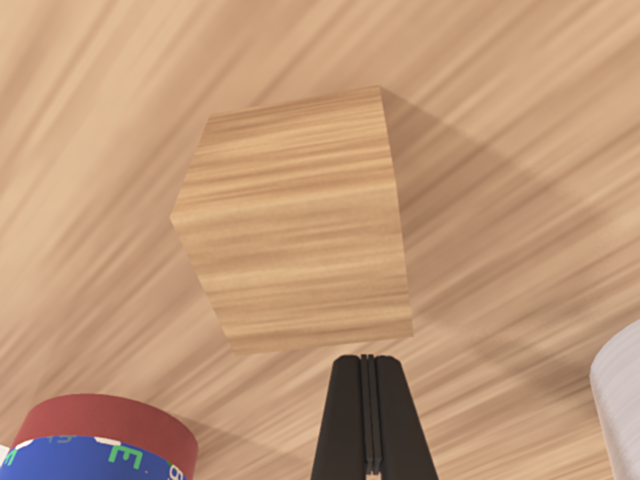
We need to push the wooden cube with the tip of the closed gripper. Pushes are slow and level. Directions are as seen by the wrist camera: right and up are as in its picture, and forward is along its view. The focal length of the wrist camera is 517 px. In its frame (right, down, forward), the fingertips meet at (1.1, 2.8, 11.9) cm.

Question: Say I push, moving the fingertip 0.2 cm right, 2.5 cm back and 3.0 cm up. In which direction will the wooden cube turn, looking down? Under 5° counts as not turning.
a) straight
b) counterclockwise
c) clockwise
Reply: b

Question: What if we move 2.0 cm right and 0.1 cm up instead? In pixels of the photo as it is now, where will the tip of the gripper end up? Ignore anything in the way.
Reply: (452, 355)

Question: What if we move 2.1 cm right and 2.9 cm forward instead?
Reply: (431, 337)
